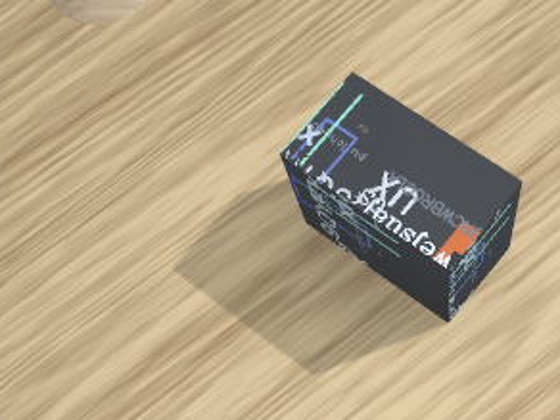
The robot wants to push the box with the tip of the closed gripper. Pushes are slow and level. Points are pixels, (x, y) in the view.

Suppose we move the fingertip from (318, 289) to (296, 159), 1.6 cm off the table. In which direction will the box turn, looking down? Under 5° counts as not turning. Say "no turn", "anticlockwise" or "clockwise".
clockwise
